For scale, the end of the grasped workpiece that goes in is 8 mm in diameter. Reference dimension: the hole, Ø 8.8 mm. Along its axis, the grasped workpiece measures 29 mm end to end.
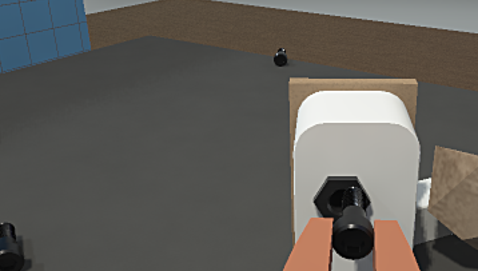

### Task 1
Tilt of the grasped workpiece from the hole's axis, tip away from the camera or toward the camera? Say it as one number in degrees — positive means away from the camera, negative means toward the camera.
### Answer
1

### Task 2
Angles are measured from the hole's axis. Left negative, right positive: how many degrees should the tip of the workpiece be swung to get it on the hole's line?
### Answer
-4°

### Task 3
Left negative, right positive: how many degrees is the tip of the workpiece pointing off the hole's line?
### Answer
4°

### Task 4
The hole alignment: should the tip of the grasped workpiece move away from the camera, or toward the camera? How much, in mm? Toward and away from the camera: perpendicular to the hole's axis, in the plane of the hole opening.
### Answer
away, 2.3 mm

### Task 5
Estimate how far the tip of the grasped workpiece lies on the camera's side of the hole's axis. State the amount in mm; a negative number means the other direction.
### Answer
2.3
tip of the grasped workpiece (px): (354, 196)
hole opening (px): (342, 202)
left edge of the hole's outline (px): (329, 203)
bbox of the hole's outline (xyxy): [329, 191, 355, 213]
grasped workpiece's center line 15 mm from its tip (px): (353, 219)
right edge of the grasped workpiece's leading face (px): (365, 195)
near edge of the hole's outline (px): (341, 191)
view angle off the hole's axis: 30°
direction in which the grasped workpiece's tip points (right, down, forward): [0.05, -0.39, 0.92]
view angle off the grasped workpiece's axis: 29°

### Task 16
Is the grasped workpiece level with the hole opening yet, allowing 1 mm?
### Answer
yes
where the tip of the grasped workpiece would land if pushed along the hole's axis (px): (354, 195)
